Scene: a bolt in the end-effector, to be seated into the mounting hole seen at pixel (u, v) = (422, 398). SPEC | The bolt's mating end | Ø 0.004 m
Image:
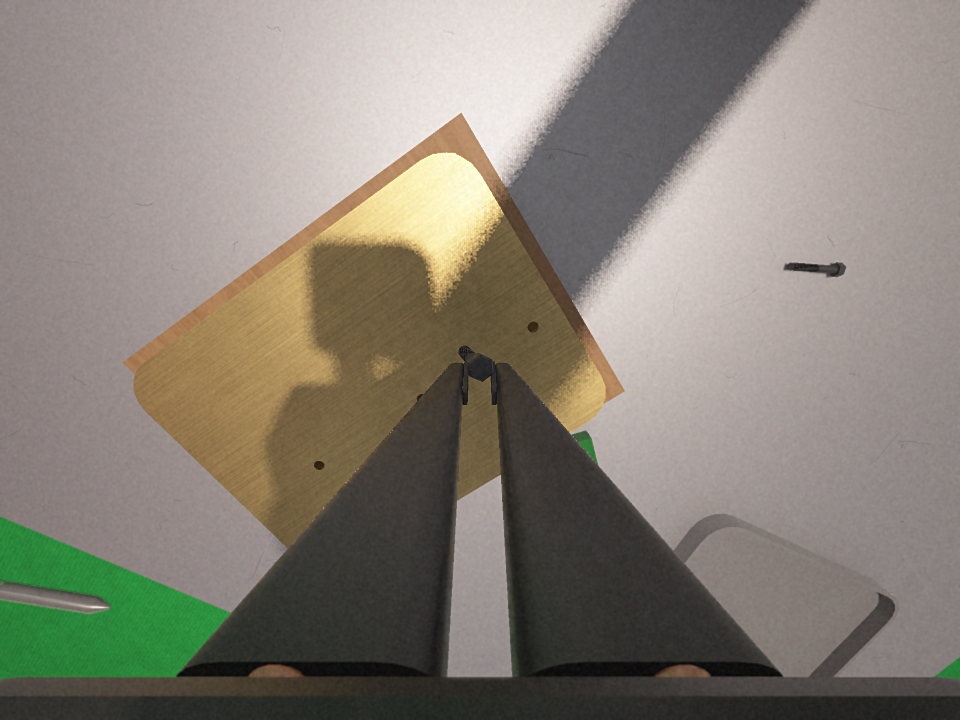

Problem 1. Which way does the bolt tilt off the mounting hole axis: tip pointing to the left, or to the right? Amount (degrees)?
7 degrees left

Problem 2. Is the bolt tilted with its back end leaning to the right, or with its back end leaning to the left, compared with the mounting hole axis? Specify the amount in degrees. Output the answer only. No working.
7 degrees right

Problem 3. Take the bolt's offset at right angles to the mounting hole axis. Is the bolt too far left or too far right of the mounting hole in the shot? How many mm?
Right, 13 mm

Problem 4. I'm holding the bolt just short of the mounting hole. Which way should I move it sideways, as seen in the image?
Left.

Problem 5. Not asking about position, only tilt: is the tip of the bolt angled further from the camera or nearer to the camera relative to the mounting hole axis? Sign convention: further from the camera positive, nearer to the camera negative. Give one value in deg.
8

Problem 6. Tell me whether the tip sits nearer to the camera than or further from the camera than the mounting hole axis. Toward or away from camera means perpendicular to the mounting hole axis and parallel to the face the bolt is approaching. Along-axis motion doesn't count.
Nearer

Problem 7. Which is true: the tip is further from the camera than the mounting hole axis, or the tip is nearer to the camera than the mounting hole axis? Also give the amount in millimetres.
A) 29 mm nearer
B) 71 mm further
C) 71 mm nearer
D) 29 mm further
A

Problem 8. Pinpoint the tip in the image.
(464, 351)

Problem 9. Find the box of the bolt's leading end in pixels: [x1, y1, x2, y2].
[457, 345, 470, 357]

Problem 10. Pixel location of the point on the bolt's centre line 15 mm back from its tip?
(473, 360)

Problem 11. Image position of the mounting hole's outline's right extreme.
(427, 399)

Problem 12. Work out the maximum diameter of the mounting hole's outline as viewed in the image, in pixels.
11

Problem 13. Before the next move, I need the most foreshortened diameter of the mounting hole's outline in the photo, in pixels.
10

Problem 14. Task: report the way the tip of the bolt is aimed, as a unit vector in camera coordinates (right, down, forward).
[-0.20, -0.19, 0.96]

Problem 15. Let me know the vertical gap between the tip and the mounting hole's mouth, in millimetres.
29

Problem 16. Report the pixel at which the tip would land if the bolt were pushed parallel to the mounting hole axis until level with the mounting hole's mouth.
(462, 329)

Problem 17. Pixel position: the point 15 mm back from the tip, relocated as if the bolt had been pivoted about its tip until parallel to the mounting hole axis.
(465, 366)
